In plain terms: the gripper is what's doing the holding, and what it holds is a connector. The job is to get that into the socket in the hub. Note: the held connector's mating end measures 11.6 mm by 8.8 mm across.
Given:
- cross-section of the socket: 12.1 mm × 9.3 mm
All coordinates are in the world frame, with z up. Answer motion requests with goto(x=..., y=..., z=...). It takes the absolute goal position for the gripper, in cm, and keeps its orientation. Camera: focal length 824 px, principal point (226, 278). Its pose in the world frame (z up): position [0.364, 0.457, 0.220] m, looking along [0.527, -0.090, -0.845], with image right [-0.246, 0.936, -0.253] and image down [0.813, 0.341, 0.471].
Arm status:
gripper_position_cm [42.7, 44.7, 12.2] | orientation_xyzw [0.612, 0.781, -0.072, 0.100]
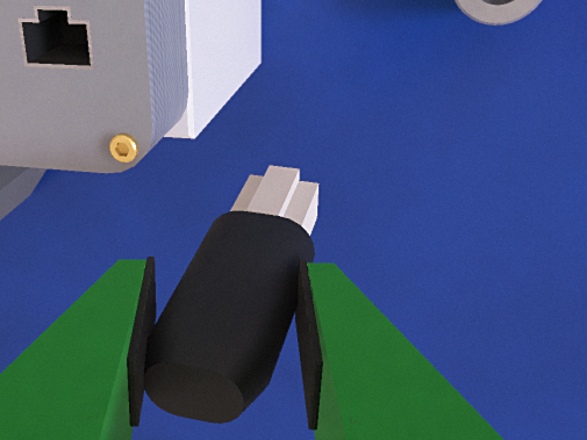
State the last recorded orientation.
[0.612, 0.781, -0.072, 0.100]

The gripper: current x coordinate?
42.7
